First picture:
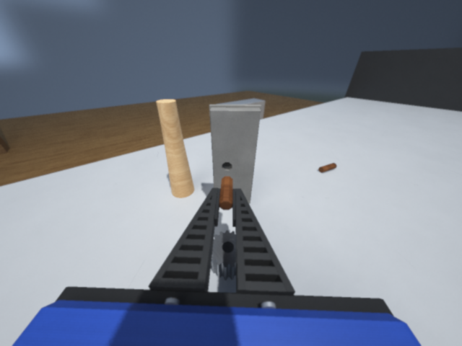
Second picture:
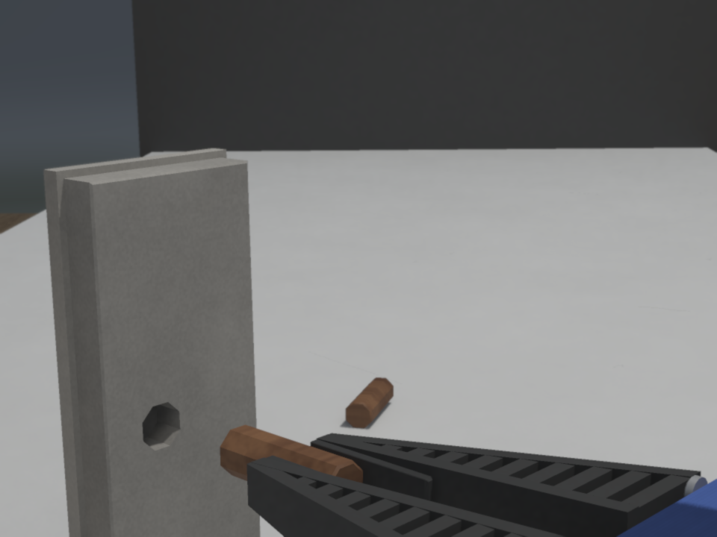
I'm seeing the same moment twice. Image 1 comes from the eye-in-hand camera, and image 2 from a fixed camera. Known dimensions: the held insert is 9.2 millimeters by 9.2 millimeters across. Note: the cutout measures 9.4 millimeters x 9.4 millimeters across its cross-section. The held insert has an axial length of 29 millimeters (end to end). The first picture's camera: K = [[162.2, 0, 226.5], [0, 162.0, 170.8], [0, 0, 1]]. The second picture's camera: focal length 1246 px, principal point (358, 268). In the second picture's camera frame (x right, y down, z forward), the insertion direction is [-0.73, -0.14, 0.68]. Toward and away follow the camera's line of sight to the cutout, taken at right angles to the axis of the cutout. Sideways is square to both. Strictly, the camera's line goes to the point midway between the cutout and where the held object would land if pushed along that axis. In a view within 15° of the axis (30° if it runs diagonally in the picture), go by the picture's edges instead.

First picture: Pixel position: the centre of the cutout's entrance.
(227, 166)
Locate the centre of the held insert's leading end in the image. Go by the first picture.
(227, 180)
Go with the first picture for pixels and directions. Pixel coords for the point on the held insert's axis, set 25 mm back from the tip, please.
(226, 201)
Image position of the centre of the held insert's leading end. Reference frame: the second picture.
(236, 449)
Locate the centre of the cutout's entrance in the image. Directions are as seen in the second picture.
(161, 426)
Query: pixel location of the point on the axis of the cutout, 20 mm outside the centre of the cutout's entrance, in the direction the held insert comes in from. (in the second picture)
(226, 449)
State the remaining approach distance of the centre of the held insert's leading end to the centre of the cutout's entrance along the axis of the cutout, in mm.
22 mm
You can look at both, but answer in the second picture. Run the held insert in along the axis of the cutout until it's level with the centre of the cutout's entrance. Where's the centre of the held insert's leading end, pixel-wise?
(164, 423)
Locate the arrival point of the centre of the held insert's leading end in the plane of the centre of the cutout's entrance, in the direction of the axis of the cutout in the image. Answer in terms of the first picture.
(227, 166)
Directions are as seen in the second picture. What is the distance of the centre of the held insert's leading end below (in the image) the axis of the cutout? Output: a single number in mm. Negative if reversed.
-1
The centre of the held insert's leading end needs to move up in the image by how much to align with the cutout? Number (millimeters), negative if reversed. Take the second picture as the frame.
-1
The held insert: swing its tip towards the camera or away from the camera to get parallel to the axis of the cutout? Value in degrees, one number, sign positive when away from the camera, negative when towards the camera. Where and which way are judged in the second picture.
0
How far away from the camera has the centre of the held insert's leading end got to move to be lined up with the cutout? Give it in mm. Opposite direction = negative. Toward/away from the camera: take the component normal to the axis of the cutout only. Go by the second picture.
-1
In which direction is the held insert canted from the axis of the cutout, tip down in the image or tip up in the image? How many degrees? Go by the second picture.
0°
